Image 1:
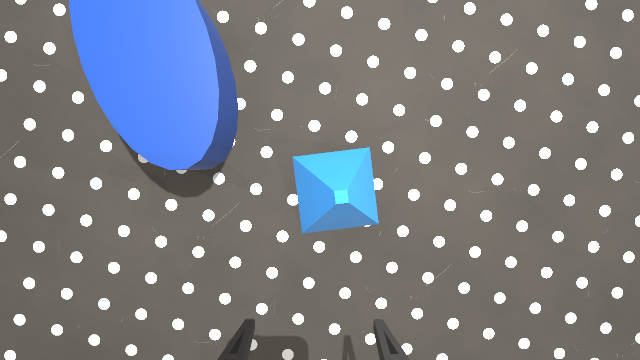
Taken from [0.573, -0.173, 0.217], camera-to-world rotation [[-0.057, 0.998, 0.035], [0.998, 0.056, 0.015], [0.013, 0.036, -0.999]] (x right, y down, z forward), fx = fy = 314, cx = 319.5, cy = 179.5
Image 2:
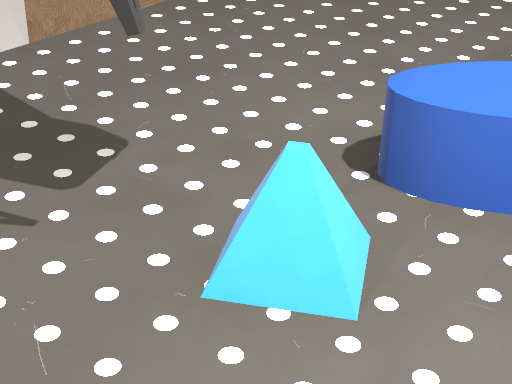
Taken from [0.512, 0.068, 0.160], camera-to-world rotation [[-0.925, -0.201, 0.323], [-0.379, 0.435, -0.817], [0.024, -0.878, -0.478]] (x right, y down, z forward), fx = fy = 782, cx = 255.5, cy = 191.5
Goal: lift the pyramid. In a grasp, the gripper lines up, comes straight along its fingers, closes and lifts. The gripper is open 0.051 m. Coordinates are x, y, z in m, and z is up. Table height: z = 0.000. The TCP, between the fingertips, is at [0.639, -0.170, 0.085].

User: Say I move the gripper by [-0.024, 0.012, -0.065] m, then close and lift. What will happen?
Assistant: The fingers miss it, and close on air.
